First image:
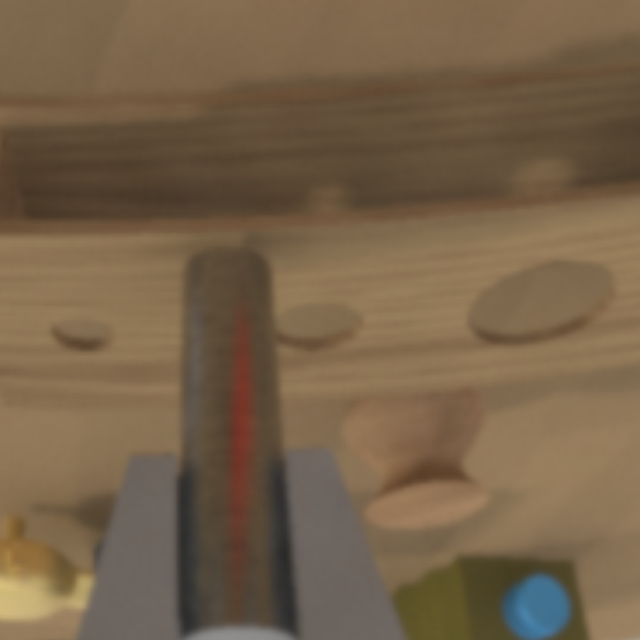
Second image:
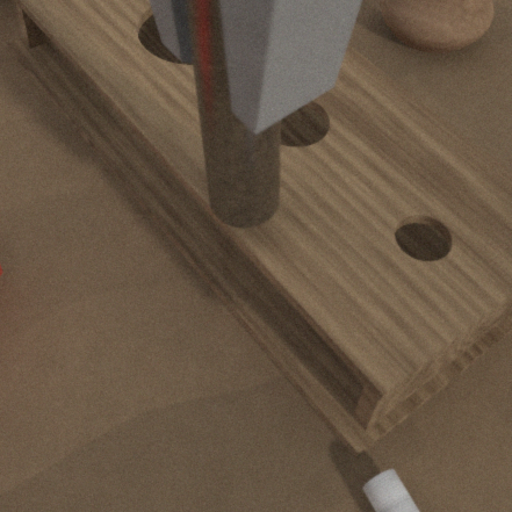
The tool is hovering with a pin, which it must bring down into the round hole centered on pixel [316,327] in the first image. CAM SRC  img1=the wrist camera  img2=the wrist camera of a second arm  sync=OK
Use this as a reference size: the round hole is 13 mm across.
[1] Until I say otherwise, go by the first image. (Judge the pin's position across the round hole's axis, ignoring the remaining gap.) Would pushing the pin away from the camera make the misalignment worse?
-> No
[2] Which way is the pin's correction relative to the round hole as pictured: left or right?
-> Right
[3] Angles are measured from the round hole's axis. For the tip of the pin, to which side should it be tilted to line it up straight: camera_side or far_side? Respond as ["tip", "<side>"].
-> ["tip", "camera_side"]
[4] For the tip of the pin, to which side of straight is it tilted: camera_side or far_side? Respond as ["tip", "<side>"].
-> ["tip", "far_side"]
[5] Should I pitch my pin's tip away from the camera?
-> No.
